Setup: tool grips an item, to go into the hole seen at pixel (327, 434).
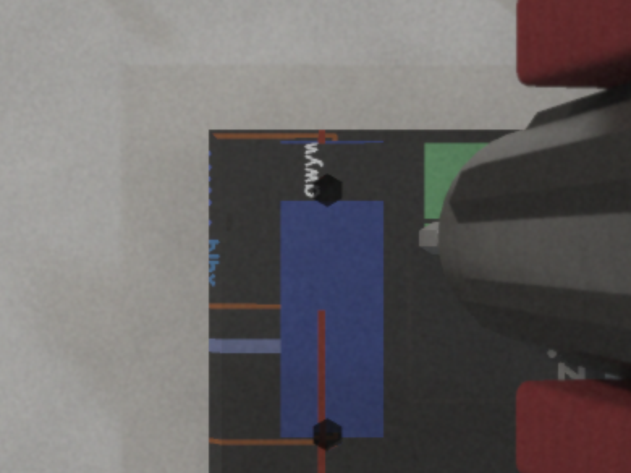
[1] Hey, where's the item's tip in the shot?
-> (432, 238)
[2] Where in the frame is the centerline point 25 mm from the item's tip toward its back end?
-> (486, 237)
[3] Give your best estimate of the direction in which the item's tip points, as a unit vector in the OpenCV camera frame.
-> [-0.13, 0.01, 0.99]
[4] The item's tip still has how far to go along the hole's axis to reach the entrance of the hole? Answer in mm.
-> Unclear from nearly end-on: probably 1 to 20 mm. A look from the side would help.
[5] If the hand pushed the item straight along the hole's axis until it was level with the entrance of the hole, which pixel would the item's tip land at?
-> (426, 238)
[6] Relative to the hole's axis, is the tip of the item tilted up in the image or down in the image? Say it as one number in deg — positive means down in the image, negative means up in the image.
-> 0
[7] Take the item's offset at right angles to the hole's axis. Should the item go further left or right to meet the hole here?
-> left
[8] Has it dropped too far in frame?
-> No
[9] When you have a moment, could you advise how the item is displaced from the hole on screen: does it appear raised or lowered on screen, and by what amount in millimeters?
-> Raised, 24 mm
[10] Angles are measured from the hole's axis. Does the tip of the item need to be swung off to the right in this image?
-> Yes.
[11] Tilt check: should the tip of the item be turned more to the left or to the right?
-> right
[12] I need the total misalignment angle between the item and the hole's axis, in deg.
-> 9
